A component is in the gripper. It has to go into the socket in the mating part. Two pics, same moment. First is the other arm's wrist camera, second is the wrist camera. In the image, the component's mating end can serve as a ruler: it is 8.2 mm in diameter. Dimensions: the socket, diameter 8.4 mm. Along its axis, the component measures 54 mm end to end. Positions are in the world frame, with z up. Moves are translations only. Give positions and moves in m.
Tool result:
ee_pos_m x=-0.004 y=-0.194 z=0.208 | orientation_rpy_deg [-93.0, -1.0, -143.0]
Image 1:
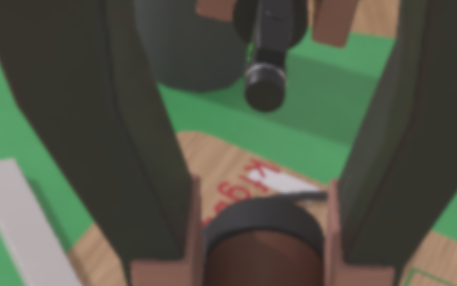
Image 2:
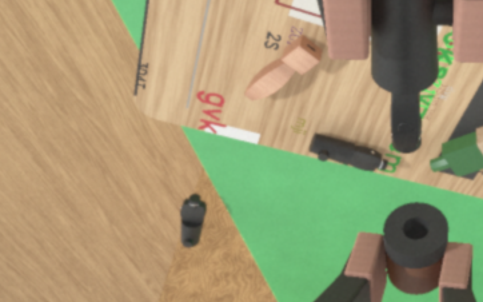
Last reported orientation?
[-93.0, -1.0, -143.0]
